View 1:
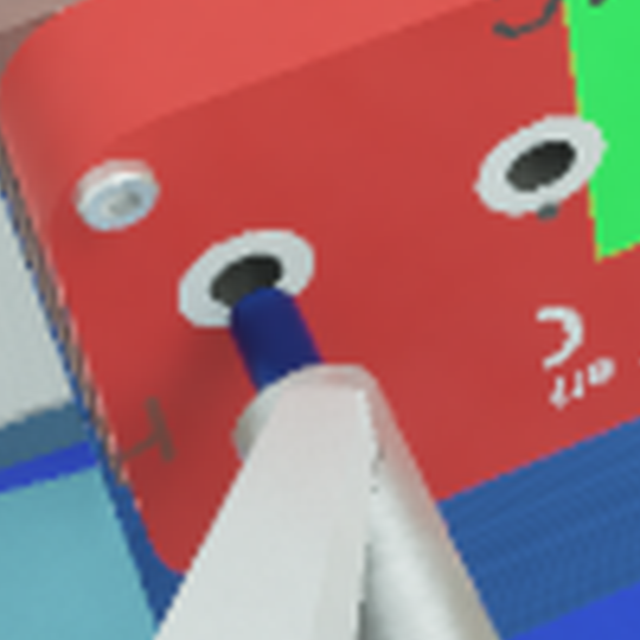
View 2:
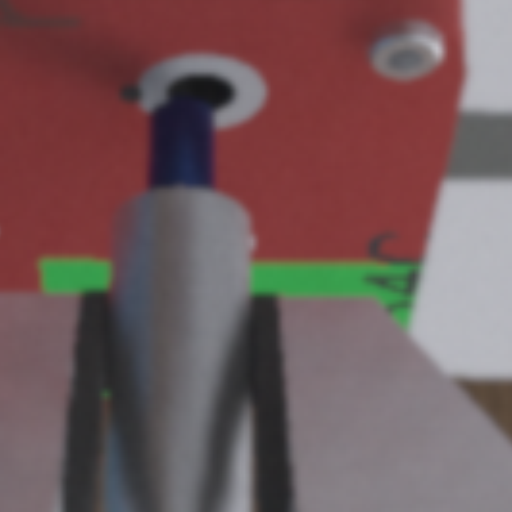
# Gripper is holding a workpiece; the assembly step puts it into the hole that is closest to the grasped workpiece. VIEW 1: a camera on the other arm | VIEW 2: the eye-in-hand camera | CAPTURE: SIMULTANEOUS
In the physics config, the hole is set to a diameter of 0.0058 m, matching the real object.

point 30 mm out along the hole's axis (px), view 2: (197, 424)
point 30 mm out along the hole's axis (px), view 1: (387, 590)
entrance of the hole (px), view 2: (201, 92)
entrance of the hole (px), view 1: (246, 279)
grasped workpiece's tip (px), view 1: (257, 305)
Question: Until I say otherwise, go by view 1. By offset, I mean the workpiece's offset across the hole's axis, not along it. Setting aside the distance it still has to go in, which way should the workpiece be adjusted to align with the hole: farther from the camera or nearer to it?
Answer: Nearer
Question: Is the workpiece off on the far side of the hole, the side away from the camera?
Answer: Yes
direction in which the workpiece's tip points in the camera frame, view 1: [-0.48, -0.67, 0.57]
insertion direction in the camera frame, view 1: [-0.48, -0.67, 0.57]
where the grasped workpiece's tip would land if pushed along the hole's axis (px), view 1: (251, 290)
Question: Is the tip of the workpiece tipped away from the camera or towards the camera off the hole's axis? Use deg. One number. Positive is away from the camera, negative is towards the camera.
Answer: 0
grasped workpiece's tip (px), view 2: (182, 109)
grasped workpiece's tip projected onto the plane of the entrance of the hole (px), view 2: (182, 93)
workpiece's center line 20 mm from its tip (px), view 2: (178, 325)
